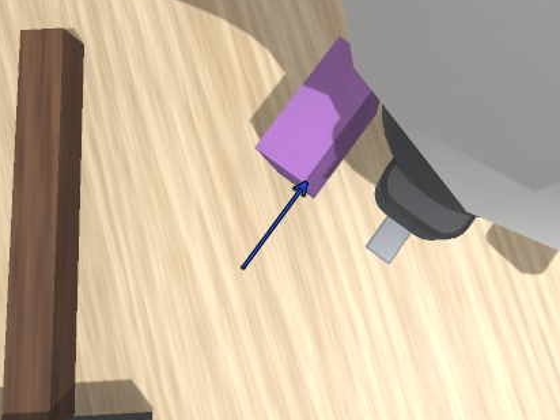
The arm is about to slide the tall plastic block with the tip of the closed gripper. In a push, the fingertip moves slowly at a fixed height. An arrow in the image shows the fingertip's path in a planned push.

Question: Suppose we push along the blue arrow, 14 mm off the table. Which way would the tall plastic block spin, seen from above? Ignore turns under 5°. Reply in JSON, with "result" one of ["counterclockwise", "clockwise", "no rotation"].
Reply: {"result": "no rotation"}
